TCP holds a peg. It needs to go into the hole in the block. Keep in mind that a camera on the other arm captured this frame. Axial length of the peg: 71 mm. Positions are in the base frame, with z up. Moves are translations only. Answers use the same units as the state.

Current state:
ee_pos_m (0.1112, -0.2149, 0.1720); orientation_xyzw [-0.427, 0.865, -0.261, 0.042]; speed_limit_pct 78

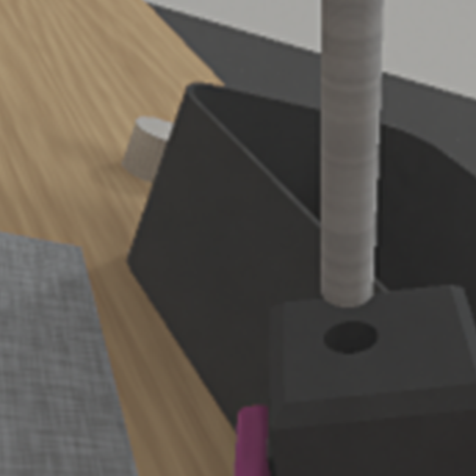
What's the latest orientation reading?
[-0.427, 0.865, -0.261, 0.042]
